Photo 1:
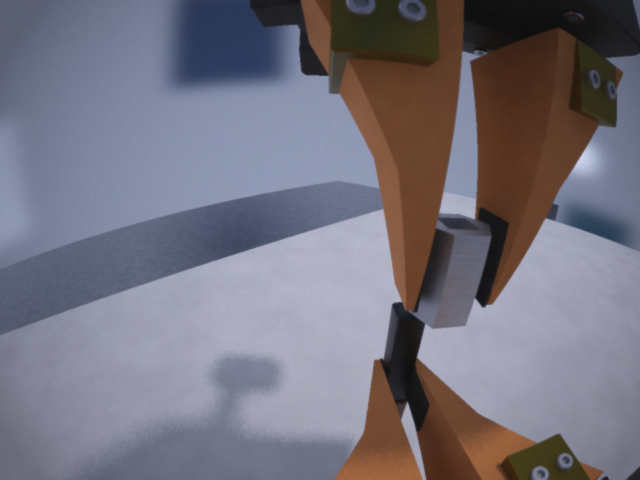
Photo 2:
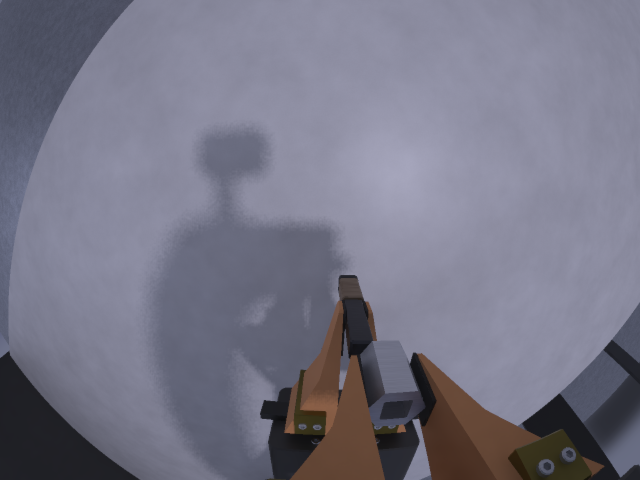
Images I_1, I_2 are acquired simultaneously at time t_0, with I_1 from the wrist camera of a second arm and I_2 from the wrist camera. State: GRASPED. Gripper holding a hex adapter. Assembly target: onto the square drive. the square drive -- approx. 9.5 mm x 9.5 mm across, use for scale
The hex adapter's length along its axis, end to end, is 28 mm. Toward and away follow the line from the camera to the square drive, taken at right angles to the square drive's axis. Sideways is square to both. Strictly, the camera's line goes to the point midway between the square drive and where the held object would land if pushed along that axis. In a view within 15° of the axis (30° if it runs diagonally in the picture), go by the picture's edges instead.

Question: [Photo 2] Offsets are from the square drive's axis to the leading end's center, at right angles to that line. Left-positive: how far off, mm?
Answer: -7.5 mm
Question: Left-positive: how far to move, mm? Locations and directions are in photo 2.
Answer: 7.5 mm
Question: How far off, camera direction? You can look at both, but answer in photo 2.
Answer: 5.6 mm too far from the camera.
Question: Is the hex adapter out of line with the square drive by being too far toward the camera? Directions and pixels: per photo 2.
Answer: No
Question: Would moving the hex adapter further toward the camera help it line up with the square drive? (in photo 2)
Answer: Yes
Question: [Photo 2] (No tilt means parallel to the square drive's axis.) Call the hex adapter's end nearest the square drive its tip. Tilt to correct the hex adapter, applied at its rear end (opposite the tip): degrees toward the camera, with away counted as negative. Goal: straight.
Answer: 4°
